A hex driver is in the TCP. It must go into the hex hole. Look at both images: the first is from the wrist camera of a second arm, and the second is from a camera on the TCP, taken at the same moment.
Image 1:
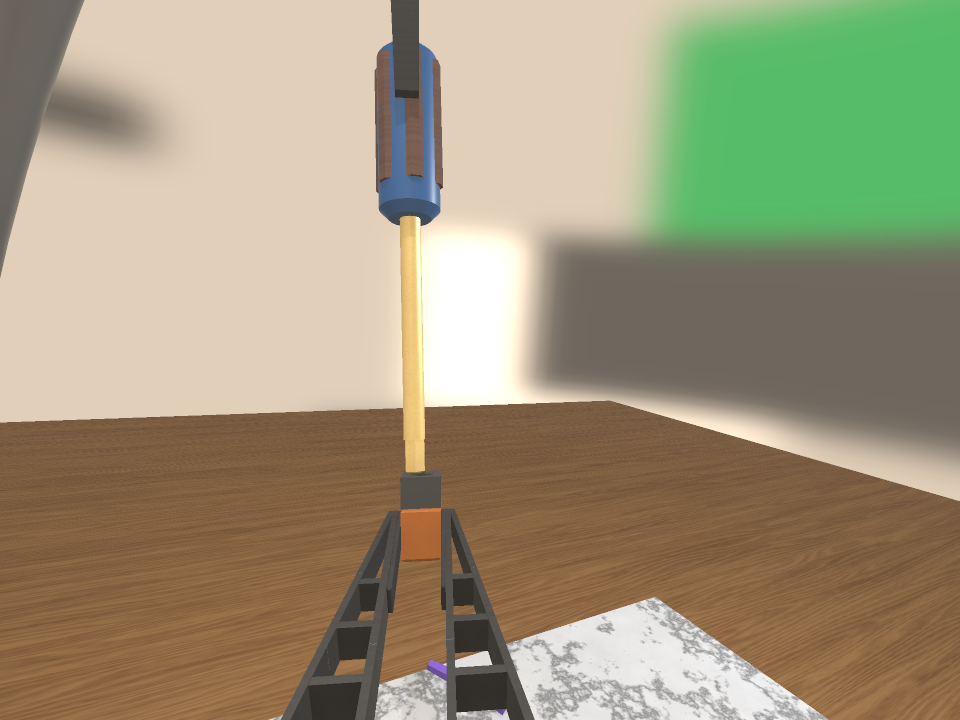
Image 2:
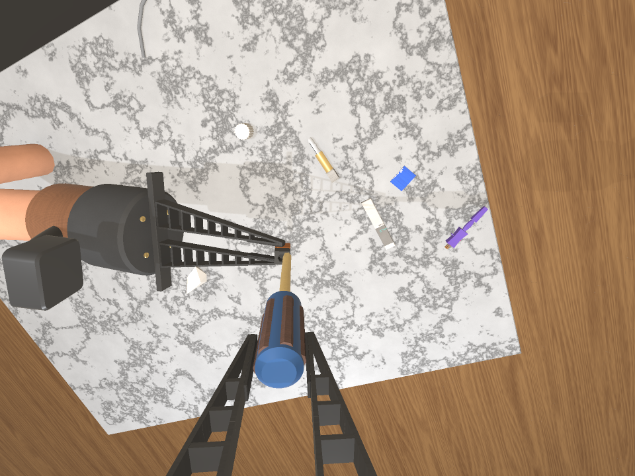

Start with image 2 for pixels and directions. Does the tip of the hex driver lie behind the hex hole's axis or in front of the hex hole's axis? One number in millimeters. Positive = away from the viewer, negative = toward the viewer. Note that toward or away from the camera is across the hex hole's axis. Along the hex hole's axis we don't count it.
-2
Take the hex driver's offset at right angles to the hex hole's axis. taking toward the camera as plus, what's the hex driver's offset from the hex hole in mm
+2 mm
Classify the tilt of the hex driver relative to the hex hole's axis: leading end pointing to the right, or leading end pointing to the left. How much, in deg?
right, 1.4 degrees
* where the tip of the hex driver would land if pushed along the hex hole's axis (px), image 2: (287, 255)
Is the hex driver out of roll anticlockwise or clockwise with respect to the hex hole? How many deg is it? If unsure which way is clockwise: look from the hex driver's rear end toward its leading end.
Can't tell exactly from this view: probably between 11.0 degrees clockwise and 17.0 degrees anticlockwise. I'd look again from closer, or from another side.
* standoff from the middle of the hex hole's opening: 0 mm
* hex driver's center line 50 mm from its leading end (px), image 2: (285, 281)
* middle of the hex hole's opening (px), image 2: (282, 258)
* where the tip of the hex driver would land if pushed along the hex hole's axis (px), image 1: (415, 472)
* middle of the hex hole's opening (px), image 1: (421, 473)
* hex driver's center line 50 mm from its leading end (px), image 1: (412, 312)
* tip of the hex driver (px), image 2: (287, 255)
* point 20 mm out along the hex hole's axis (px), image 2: (281, 267)
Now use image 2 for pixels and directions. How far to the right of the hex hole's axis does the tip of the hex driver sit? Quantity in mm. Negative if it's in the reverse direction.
4
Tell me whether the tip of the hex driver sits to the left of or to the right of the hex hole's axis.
right
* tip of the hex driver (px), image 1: (415, 471)
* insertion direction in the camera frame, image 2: [-0.09, -0.29, 0.95]
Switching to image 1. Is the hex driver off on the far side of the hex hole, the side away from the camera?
Yes
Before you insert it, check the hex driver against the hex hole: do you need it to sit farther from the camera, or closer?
Closer
